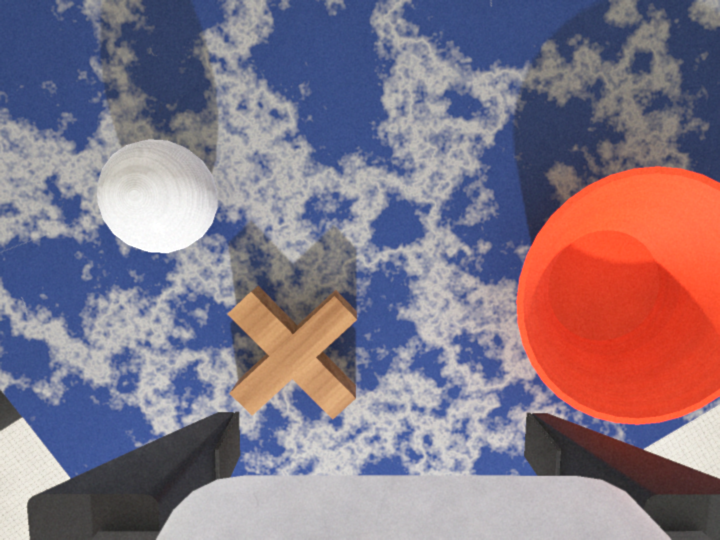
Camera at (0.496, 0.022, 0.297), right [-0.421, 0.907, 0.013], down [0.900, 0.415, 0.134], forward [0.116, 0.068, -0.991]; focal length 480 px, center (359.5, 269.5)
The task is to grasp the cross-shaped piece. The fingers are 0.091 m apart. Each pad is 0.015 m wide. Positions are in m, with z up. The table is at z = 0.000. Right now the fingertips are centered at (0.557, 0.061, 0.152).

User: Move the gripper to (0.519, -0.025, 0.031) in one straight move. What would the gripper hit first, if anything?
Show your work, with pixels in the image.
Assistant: Path of the gripper's tip: (383, 433) to (256, 207)
Height above the table: 0.152 m to 0.031 m
After 0.125 m, a finger hits the ball at (165, 218).
Answer: The ball
